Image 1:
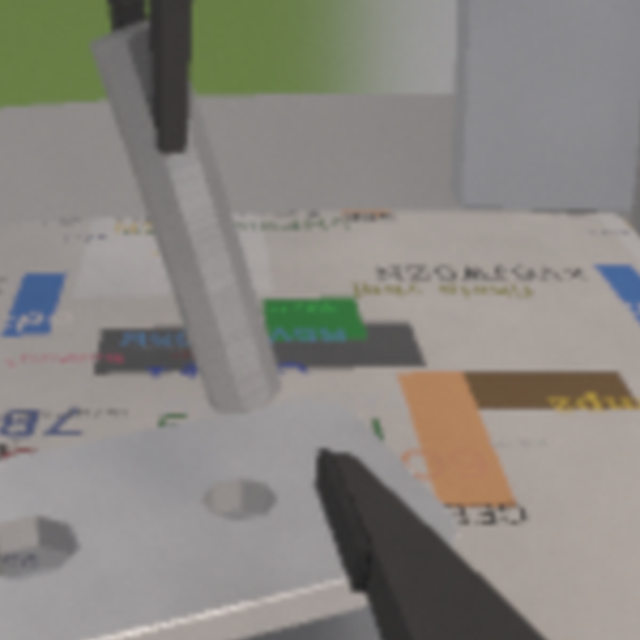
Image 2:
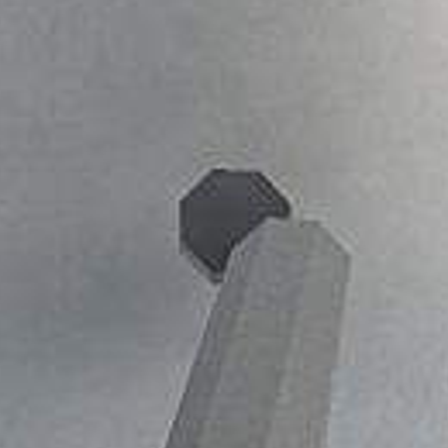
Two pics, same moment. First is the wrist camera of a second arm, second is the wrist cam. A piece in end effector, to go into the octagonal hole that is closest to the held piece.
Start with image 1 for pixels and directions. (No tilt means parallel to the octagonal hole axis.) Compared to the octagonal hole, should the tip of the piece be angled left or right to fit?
Left.

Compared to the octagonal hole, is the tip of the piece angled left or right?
Right.

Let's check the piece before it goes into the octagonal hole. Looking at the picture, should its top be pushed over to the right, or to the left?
Right

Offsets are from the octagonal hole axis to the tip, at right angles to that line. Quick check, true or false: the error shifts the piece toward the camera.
True

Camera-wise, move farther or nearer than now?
Farther

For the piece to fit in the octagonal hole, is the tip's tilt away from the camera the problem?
No

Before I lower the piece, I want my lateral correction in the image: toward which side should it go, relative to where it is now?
The left.

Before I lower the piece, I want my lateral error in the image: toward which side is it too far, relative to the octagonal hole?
The right.

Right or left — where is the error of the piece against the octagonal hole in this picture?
Right
